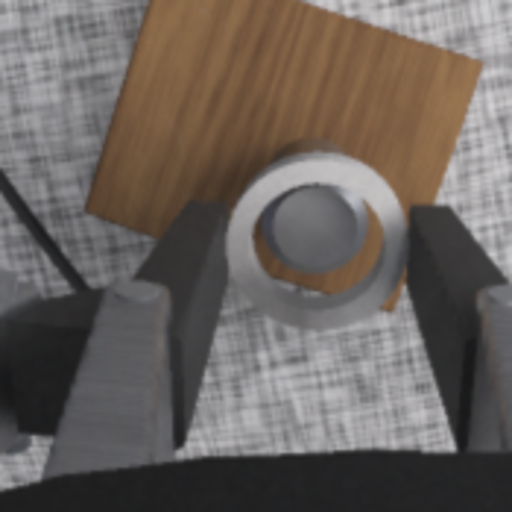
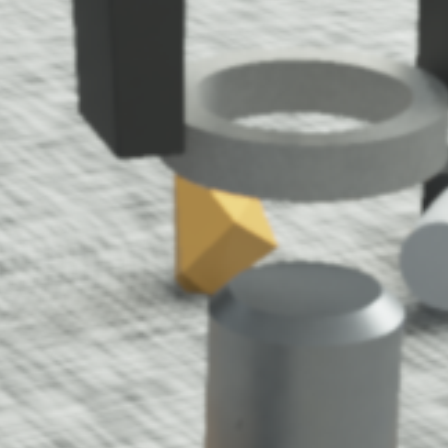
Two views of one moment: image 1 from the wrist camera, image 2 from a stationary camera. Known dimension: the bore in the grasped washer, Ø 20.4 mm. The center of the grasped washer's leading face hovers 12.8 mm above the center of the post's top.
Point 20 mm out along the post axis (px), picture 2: [313, 84]
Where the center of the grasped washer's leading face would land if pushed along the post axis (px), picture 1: [315, 214]

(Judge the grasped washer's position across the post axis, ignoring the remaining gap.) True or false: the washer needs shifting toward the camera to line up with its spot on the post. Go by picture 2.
True

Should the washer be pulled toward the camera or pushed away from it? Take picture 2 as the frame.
pulled
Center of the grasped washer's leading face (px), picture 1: [317, 236]

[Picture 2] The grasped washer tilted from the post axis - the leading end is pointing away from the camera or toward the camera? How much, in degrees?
Away, 2 degrees
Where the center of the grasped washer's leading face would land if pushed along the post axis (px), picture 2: [297, 279]

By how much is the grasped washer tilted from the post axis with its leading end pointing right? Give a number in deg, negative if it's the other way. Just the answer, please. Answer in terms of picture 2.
0

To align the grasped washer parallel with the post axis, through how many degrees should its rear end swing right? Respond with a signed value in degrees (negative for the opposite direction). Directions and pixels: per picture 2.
0
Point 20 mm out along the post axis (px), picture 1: [318, 265]
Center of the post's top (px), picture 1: [315, 227]
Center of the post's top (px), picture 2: [306, 288]
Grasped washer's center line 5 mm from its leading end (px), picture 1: [317, 246]
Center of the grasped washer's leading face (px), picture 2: [301, 150]

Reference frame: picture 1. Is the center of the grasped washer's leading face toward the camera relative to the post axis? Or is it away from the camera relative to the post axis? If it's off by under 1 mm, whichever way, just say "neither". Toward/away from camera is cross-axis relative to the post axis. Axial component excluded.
Toward
